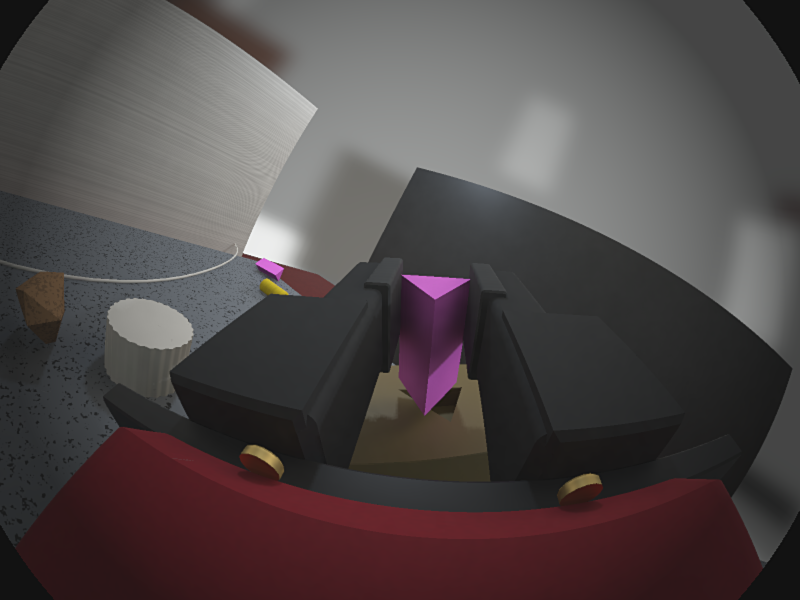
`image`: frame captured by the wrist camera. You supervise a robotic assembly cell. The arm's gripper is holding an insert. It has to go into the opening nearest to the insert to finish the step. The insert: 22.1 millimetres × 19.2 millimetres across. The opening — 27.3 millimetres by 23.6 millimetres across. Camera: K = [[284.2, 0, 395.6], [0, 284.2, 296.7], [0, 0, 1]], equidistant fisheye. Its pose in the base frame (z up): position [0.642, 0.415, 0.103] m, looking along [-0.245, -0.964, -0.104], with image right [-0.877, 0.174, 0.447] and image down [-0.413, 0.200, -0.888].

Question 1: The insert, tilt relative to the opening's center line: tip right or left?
right
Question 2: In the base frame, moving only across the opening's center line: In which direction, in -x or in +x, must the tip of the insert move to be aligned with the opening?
-x
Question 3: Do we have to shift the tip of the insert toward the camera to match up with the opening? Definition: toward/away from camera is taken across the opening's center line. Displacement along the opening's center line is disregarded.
no
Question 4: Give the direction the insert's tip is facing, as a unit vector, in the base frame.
[-0.46, -0.18, -0.87]
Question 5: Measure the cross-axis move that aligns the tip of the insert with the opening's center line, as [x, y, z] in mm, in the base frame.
[-5.4, -3.0, 2.2]
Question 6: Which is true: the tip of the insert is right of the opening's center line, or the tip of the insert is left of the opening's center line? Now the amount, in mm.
4.3 mm left
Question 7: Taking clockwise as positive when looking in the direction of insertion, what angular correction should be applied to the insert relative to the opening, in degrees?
-17°
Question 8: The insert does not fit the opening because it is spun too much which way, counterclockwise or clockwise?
clockwise
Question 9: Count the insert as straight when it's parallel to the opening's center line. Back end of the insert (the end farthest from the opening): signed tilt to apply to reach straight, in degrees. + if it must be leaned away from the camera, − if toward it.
12°
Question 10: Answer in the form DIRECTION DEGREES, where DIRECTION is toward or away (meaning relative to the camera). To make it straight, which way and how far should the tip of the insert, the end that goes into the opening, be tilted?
toward 12
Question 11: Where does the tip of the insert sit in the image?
(426, 390)
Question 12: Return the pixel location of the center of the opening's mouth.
(437, 398)
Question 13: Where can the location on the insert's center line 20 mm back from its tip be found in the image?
(431, 344)
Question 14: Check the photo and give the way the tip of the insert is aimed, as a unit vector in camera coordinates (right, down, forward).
[-0.02, 0.93, 0.37]
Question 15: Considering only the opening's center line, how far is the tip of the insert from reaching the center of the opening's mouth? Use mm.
5.4 mm
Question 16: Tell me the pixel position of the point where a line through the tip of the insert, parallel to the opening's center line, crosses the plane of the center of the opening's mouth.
(424, 403)
